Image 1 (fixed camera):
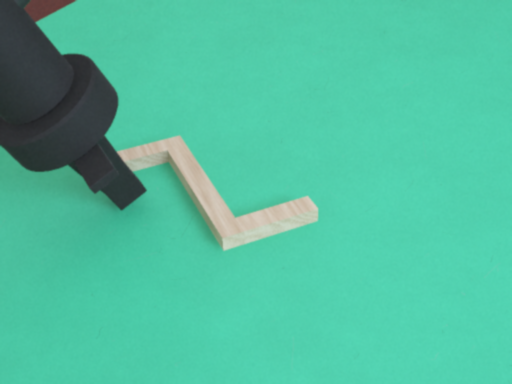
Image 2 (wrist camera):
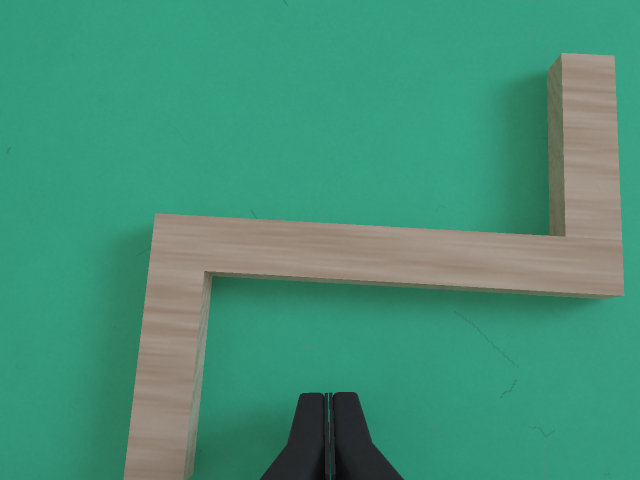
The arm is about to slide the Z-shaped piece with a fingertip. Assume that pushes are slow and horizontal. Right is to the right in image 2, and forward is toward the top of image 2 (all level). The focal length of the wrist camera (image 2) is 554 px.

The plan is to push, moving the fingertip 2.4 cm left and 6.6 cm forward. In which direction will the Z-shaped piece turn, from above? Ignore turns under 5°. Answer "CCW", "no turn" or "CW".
CW
